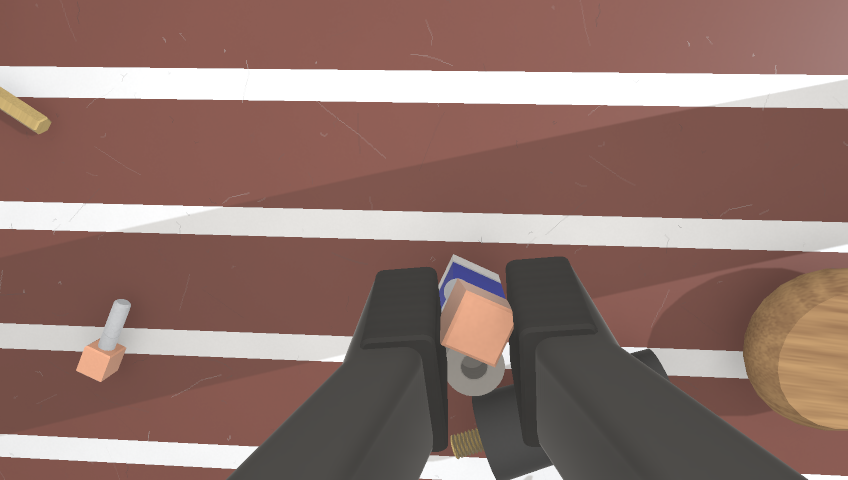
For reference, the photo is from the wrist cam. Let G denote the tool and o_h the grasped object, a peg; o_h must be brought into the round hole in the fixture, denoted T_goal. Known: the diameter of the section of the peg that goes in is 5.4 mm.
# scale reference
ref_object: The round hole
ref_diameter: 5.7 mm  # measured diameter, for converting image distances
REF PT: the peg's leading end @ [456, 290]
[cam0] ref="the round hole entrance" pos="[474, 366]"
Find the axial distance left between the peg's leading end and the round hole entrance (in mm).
1.3

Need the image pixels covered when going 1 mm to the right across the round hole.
4.7

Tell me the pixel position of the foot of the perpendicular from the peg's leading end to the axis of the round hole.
[474, 369]

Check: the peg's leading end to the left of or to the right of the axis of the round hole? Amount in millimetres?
0.7 mm left

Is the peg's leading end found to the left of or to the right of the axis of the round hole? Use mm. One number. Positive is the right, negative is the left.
-0.7

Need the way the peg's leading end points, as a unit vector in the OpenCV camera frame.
[-0.07, -0.11, 0.99]

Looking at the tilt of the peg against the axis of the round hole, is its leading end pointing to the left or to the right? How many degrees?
5.4° left

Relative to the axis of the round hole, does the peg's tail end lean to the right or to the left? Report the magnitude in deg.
5.4° right

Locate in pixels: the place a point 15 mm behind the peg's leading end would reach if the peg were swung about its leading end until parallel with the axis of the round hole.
[459, 308]

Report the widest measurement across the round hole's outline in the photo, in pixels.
26

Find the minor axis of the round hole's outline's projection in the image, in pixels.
25

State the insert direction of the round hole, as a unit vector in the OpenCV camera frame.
[0.02, -0.12, 0.99]

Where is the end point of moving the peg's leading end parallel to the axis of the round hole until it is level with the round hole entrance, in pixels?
[456, 289]

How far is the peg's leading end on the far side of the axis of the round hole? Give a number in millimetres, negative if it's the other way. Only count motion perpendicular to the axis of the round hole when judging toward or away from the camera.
-17.4

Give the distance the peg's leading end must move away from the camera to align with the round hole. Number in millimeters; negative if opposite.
+17.4
